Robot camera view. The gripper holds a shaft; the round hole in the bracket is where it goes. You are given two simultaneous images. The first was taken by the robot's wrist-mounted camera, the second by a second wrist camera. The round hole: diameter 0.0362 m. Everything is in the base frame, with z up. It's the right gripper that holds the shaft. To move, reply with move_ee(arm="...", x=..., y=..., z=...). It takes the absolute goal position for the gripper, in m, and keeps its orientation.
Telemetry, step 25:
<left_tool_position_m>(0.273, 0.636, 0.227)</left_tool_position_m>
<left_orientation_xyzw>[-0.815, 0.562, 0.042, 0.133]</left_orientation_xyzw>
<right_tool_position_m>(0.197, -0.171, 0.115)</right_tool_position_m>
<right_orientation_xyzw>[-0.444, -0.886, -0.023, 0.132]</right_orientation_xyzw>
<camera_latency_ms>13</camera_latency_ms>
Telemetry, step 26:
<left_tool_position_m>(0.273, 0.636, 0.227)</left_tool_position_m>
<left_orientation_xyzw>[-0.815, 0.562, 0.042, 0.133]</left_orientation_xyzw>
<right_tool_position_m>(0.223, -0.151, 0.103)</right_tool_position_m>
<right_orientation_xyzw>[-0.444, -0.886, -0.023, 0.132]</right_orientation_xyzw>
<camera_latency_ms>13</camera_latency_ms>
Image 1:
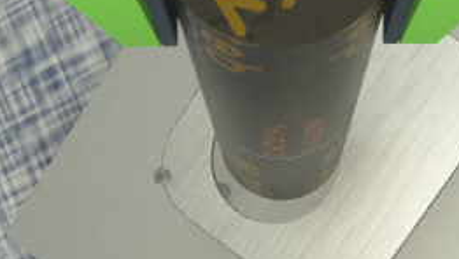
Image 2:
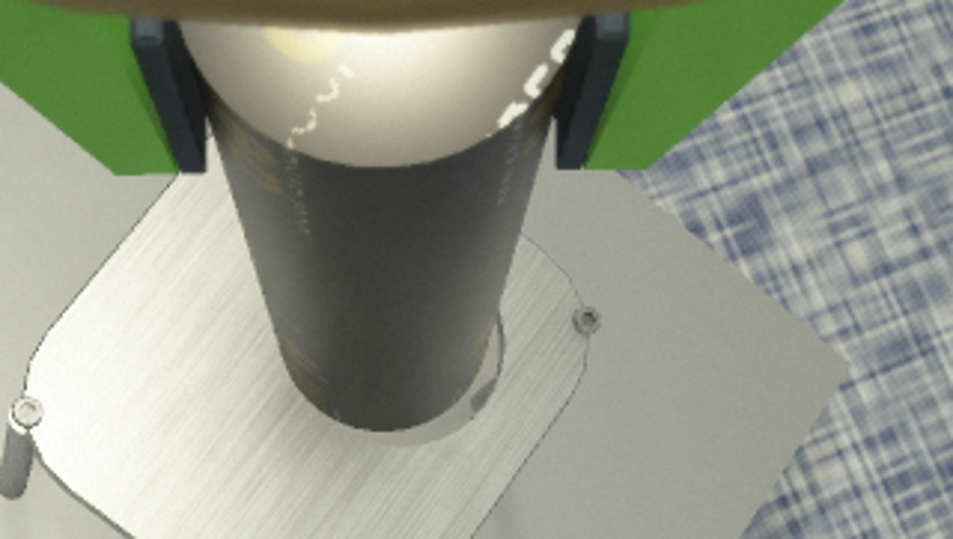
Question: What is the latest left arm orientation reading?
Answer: [-0.815, 0.562, 0.042, 0.133]
